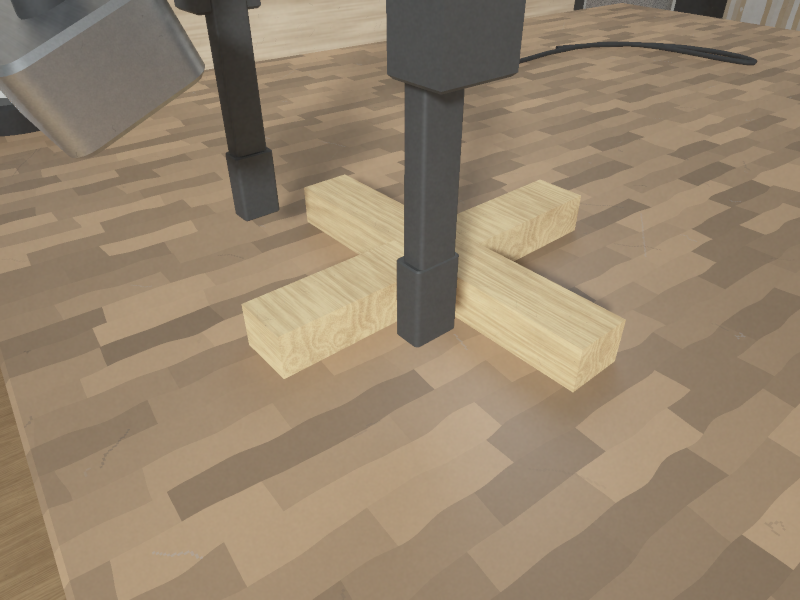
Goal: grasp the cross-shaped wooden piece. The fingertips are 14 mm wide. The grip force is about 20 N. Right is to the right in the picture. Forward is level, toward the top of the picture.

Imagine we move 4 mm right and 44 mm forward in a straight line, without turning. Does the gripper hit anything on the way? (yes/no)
no
